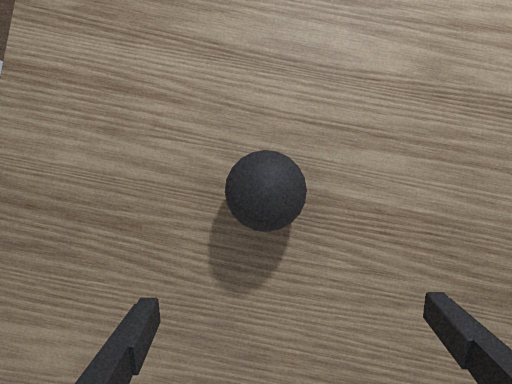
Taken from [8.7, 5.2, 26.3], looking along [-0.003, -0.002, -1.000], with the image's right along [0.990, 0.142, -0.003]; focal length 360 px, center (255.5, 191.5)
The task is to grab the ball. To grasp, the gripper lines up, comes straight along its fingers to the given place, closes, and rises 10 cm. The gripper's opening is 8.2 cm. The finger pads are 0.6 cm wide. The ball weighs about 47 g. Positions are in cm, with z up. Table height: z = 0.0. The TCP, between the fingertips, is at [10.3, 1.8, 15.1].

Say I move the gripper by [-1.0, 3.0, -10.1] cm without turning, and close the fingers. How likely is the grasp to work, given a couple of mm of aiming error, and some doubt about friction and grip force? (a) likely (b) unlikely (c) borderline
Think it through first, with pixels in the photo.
Open fingertips: [196, 202] and [335, 199]
Their height above the table: 5.0 cm
Way in: clear.
The fingers overlap it by 0.2 cm from their tips.
They meet a corner or a slope.
That's too steep for friction to hold.
Answer: b
